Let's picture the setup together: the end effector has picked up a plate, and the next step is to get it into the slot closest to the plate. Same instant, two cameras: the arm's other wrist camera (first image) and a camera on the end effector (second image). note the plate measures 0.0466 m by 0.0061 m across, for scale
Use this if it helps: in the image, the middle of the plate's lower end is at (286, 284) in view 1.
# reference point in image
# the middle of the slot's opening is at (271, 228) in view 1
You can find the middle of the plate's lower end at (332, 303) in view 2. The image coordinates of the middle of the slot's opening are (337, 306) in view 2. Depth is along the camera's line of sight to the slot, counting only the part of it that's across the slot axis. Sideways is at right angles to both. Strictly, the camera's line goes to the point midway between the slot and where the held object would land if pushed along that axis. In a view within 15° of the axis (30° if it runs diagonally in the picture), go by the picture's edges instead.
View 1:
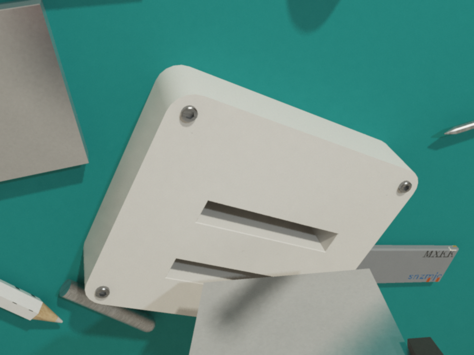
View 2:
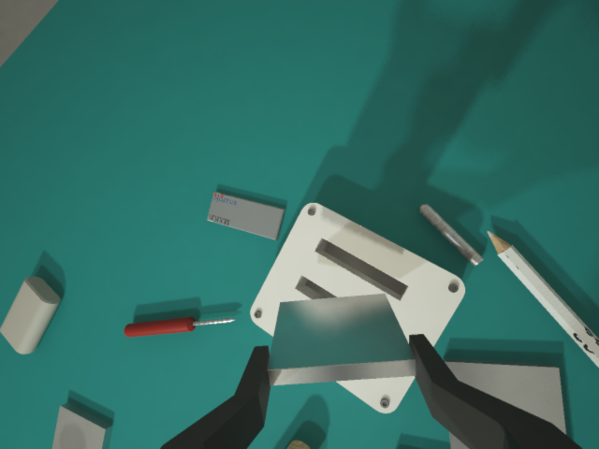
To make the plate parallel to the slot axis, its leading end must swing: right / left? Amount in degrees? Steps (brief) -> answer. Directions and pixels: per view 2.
Leading end at (332, 303)
30 mm back along its center line: (337, 345)
If it were straight, that would be at (313, 316)
The difference has a component of 22.4 px right
At about 2.72 px/mm, that's 22.4 / 2.72 = 8.2 mm
Its rear end leans asin(8.2 / 30) = 16° that way, so its leading end points left
Final answer: Right, 16 degrees
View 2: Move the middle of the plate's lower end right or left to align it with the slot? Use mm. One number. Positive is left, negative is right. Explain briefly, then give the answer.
Leading end at (332, 303), slot at (337, 306)
Gap along the axis ≈ 19.2 mm
Pushed straight in, it lands at (341, 297)
Its miss has a component of 3.7 px right
Scale that way ≈ 1.95 px/mm
Offset = 3.7 / 1.95 = 1.9 mm
Final answer: 1.9
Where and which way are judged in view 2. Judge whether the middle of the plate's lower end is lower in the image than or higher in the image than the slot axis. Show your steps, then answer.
Leading end at (332, 303), slot at (337, 306)
Gap along the axis ≈ 19.2 mm
Pushed straight in, it lands at (341, 297)
Its miss has a component of 8.9 px up in the image
Scale that way ≈ 2.0 px/mm
Offset = 8.9 / 2.0 = 4.4 mm
Final answer: Higher
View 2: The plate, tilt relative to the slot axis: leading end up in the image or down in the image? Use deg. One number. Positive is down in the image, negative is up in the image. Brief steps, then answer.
Leading end at (332, 303)
30 mm back along its center line: (337, 345)
If it were straight, that would be at (313, 316)
The difference has a component of 28.3 px down in the image
At about 2.84 px/mm, that's 28.3 / 2.84 = 10.0 mm
Its rear end leans asin(10.0 / 30) = 19° that way, so its leading end points up in the image
Final answer: -19
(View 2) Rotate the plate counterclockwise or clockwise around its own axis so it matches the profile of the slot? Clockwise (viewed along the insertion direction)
Clockwise
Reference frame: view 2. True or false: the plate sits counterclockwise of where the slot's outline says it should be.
True.
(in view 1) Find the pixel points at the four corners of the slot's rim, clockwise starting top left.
(208, 200), (338, 234), (325, 252), (196, 222)
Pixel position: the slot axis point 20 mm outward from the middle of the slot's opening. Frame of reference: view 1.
(294, 274)
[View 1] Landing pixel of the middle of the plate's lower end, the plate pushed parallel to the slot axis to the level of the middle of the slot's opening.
(265, 240)
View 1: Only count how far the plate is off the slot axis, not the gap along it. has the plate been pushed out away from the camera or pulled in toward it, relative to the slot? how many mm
pushed out away from the camera, 3.6 mm
